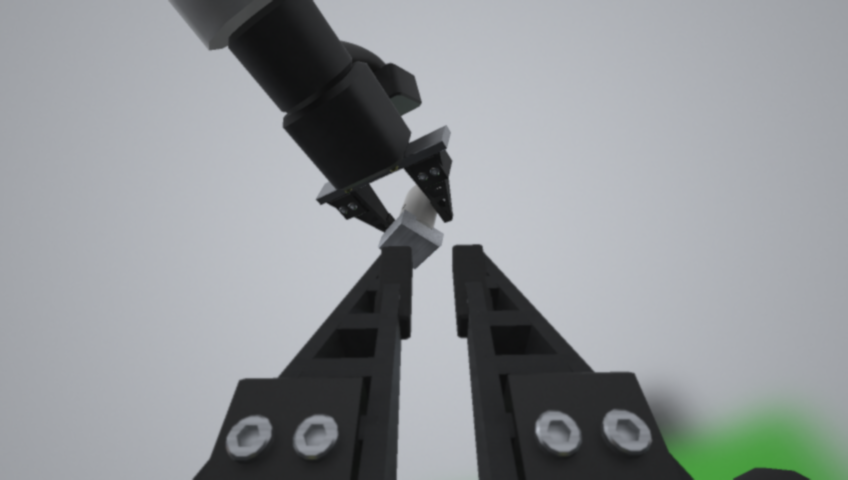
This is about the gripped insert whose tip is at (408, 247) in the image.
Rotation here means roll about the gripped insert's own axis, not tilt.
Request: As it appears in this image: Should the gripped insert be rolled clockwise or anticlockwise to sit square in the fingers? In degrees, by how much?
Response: clockwise, 25 degrees
